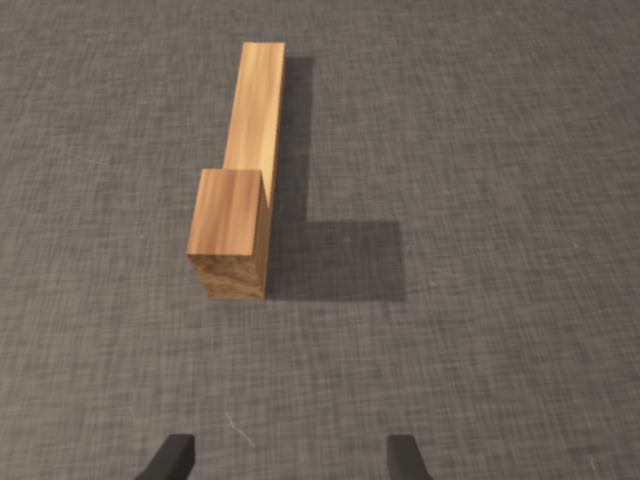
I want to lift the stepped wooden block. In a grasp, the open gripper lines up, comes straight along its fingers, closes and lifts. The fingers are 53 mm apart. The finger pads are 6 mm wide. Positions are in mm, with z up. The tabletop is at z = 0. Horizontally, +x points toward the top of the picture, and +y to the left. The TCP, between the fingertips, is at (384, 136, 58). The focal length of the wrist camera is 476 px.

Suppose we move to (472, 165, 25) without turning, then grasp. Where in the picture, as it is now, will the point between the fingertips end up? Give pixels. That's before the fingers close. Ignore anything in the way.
(235, 240)

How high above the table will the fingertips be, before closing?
25 mm

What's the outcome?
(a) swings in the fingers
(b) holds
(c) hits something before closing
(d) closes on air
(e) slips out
b
